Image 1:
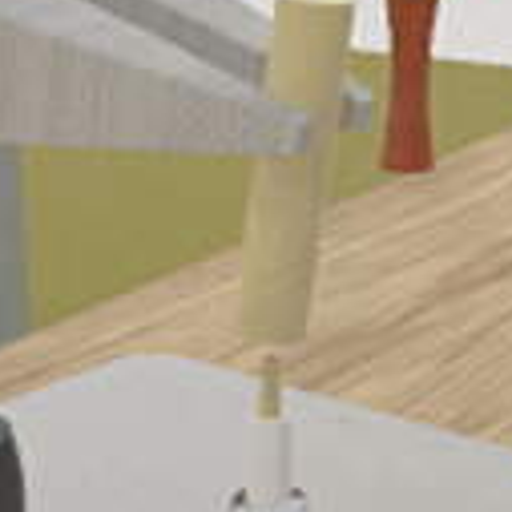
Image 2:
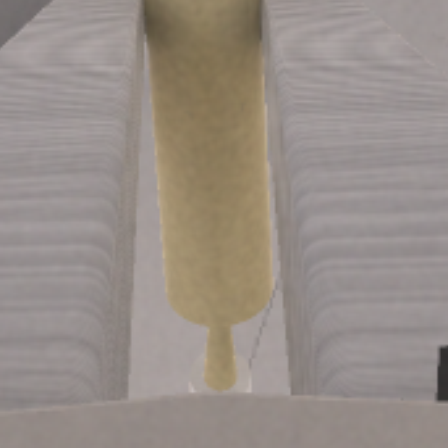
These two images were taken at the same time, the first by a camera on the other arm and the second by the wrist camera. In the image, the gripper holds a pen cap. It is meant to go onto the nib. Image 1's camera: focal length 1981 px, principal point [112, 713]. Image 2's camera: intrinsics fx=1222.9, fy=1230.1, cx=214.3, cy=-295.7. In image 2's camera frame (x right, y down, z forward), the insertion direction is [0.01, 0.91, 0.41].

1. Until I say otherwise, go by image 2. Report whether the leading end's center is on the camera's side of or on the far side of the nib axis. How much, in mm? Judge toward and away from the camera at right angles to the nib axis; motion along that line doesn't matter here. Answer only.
0 mm
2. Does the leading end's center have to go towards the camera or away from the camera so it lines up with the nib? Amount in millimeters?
0 mm
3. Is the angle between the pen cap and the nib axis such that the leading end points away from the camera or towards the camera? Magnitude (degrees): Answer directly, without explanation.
Towards, 8°
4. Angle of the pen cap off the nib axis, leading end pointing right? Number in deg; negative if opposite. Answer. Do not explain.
2
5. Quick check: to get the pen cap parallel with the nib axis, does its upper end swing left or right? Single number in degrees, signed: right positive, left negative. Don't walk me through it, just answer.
2
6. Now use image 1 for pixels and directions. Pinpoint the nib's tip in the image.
[269, 357]
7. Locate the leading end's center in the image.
[269, 333]
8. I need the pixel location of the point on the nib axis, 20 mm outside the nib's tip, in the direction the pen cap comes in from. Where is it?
[270, 197]
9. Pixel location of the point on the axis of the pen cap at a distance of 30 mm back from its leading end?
[303, 90]
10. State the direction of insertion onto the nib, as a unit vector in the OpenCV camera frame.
[0.04, 0.87, 0.49]
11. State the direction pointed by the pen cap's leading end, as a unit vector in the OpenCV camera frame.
[-0.09, 0.84, 0.54]
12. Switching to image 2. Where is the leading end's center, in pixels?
[219, 288]
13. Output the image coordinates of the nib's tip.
[219, 314]
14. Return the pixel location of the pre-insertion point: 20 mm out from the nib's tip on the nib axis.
[216, 135]
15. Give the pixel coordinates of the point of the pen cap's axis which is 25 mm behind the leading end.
[203, 28]
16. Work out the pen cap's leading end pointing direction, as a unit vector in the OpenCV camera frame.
[0.05, 0.96, 0.28]
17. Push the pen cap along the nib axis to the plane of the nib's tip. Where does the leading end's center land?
[219, 313]
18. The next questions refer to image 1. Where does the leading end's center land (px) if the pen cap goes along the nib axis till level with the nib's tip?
[269, 357]
